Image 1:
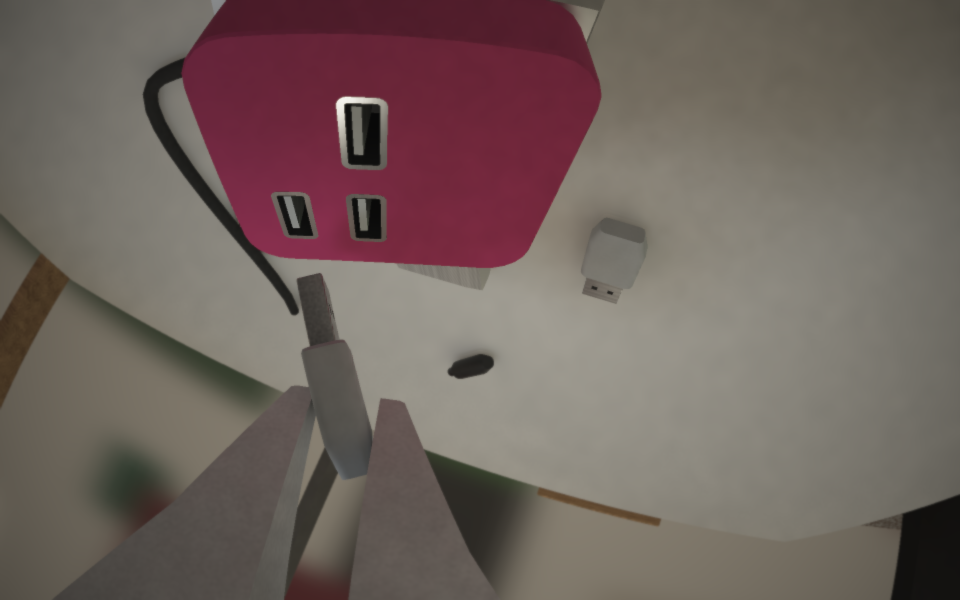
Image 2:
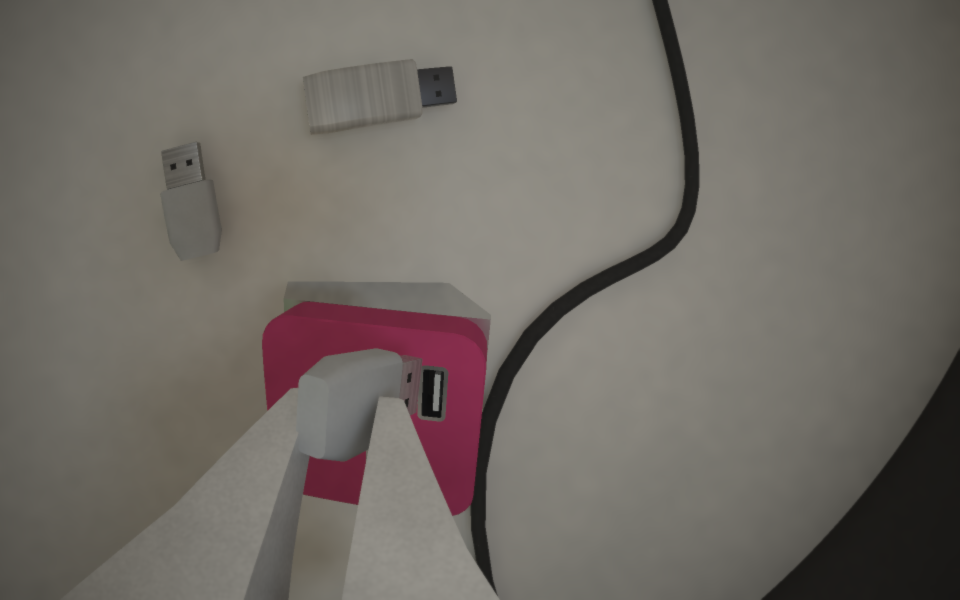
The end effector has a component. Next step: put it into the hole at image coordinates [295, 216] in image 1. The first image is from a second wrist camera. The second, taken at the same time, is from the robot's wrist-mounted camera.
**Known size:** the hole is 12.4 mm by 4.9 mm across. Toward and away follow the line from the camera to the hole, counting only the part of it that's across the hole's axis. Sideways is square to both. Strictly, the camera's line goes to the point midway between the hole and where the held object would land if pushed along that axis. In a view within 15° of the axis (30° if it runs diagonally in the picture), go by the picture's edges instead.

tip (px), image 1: [313, 284]
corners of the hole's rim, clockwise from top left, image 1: [276, 195], [303, 195], [313, 236], [289, 235]
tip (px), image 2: [410, 383]
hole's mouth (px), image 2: [432, 394]
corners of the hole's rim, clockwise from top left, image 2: [423, 369], [444, 371], [441, 418], [421, 415]
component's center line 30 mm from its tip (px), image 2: [326, 412]
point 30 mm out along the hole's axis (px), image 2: [411, 464]
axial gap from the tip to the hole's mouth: 10 mm
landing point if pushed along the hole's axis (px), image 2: [417, 366]
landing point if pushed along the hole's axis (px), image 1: [320, 237]
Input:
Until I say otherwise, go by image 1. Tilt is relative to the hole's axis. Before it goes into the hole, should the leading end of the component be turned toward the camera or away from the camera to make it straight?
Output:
away
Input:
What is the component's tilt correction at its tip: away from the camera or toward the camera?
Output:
The tip needs 8° away from the camera.
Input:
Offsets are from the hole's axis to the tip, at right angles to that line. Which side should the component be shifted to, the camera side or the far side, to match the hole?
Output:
The camera side, 5 mm.
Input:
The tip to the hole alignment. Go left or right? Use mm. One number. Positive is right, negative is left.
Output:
-5
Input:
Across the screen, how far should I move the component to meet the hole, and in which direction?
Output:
5 mm to the left
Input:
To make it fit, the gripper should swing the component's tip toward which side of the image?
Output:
Right
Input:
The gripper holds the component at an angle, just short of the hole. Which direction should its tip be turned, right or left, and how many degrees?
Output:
Right, 19 degrees
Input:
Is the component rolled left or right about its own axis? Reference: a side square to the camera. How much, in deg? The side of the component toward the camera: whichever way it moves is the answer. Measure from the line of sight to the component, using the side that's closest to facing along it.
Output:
left, 5 degrees
